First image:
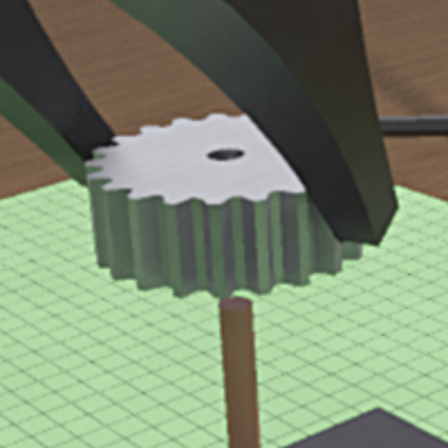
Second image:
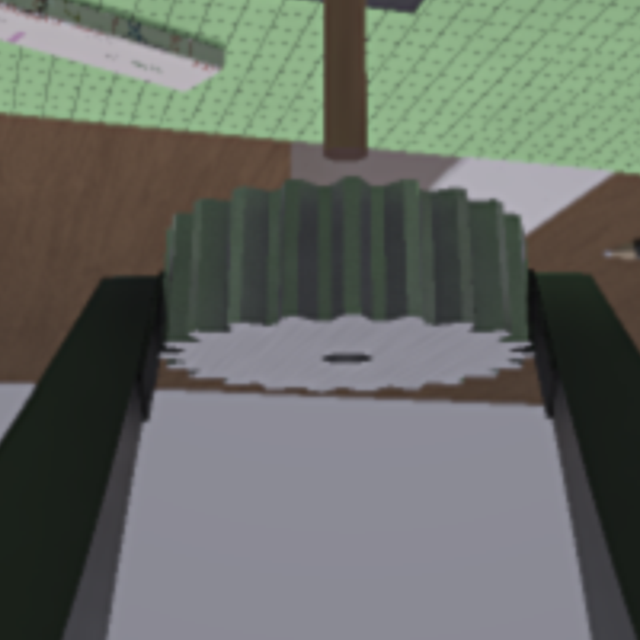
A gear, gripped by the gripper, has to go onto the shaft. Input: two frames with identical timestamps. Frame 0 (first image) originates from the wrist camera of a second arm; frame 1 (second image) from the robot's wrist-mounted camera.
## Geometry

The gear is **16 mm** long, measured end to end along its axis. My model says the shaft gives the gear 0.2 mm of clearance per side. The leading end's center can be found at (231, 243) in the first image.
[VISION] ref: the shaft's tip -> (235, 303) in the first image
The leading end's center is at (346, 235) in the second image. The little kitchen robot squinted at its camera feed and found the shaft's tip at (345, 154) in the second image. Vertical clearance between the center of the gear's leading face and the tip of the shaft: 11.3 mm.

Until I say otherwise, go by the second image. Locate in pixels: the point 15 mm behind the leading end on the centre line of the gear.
(346, 350)

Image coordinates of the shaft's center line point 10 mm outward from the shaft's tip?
(346, 225)

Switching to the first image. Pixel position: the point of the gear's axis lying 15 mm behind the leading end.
(226, 159)

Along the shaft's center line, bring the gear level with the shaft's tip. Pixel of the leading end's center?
(235, 303)

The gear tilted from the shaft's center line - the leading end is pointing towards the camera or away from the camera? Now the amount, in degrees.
0 deg

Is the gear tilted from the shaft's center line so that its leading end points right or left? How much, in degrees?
0 deg

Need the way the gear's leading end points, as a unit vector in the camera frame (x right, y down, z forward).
[0.08, 0.90, 0.42]

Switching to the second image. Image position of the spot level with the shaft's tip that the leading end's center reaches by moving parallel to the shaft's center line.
(345, 154)

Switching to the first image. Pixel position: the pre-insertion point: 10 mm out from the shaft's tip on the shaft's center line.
(231, 250)
